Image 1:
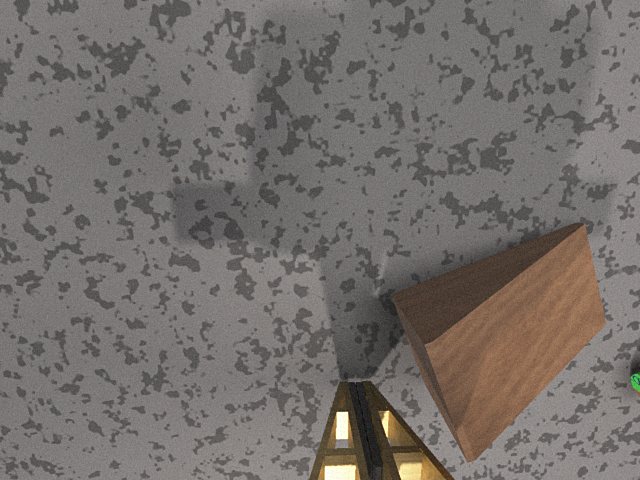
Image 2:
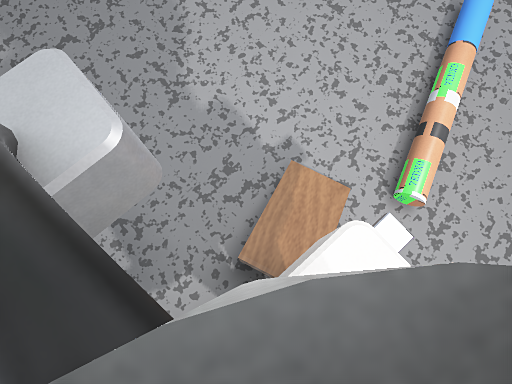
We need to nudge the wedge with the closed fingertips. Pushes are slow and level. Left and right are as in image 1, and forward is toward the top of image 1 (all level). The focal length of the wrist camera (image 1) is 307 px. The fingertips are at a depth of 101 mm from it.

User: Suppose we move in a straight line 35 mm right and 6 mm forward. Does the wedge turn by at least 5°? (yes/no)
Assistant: yes

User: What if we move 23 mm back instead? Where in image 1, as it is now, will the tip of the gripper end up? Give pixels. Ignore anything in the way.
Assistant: [353, 447]

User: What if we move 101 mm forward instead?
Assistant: [364, 49]
